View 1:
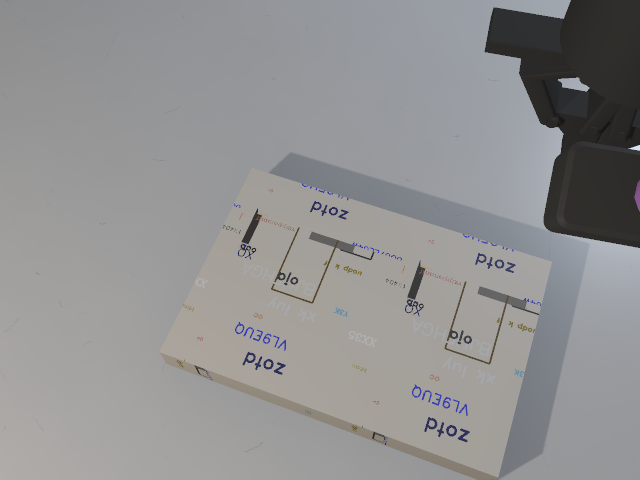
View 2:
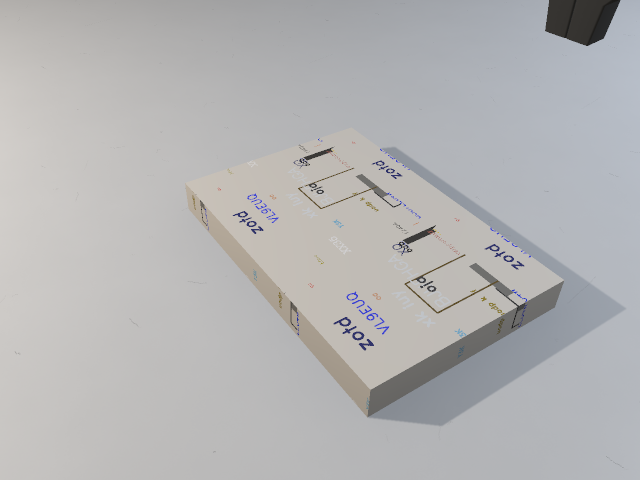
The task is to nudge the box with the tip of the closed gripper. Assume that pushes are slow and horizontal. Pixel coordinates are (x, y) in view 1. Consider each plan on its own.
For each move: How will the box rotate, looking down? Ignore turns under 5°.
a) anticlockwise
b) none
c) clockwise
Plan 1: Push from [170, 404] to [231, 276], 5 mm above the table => c
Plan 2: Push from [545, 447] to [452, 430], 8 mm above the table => c
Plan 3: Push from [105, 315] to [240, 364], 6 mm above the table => a
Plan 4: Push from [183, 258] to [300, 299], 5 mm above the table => b
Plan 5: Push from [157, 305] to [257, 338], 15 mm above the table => a
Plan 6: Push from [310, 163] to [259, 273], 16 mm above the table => a
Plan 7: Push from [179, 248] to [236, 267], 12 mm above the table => b
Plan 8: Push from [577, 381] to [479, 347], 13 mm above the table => b
